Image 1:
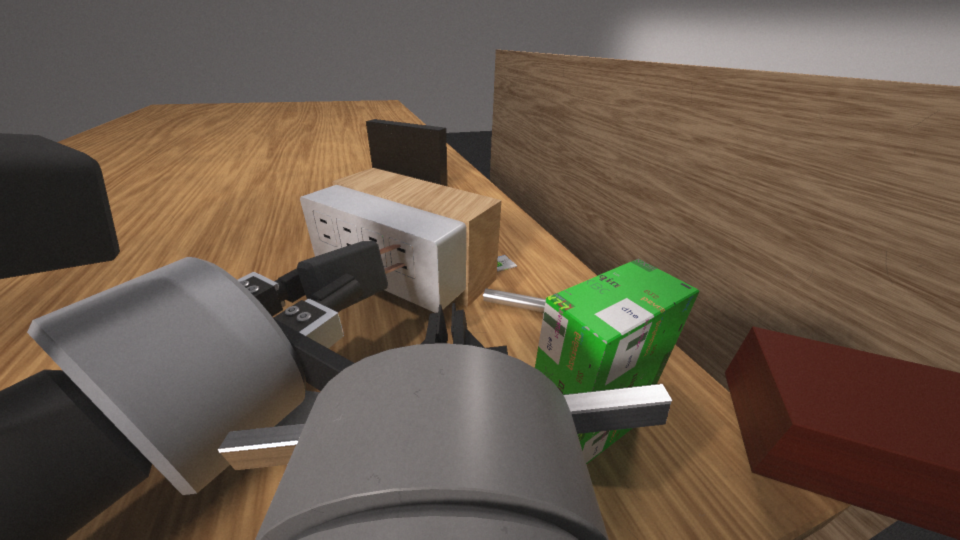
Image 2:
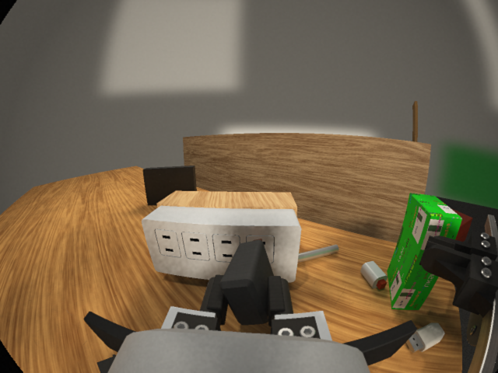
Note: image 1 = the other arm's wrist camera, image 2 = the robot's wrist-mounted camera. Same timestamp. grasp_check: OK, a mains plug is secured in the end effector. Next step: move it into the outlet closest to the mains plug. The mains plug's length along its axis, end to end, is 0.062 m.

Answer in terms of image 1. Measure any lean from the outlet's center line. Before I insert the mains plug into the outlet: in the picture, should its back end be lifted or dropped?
Dropped

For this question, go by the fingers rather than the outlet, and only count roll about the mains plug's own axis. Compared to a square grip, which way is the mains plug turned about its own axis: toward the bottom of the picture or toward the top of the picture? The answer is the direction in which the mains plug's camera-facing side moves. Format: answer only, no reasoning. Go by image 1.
Up

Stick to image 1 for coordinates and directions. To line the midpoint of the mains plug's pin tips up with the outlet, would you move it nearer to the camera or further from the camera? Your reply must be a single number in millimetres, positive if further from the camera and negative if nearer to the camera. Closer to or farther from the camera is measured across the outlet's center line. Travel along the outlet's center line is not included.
2

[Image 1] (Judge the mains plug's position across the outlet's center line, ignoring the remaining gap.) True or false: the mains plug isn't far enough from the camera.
True

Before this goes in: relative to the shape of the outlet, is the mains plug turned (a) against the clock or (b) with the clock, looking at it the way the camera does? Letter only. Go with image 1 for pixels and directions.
a

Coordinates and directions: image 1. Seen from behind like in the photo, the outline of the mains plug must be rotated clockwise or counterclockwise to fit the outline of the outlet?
clockwise
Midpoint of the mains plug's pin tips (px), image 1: [400, 254]
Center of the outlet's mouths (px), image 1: [401, 258]
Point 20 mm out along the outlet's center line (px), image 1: [379, 272]
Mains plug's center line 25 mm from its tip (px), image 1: [368, 267]
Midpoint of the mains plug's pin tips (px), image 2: [260, 247]
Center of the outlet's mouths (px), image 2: [260, 250]
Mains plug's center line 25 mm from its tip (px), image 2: [255, 265]
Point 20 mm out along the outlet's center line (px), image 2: [259, 266]
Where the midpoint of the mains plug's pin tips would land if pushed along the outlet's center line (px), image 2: [260, 246]
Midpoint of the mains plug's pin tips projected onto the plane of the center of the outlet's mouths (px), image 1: [401, 253]
